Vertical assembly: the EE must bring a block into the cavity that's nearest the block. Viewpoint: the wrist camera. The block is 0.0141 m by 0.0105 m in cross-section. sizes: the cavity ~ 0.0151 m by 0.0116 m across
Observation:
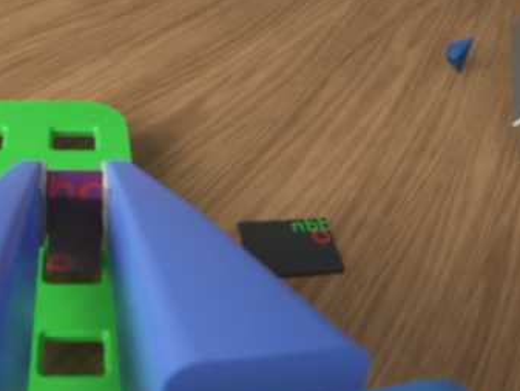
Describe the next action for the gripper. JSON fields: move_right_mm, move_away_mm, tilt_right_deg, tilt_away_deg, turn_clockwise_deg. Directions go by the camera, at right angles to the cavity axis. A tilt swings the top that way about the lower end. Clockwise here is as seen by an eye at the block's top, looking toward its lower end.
{"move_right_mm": -0.1, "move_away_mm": -0.5, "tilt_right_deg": 0, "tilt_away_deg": 0, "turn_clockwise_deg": 0}
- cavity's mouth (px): [74, 264]
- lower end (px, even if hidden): [74, 259]
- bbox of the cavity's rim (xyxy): [45, 249, 102, 280]
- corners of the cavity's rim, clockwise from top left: [47, 249], [101, 249], [102, 280], [45, 280]
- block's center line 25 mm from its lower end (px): [74, 192]
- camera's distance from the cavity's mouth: 16.7 cm
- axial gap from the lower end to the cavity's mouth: 1.9 mm
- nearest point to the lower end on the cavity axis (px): [74, 260]
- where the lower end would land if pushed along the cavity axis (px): [74, 263]
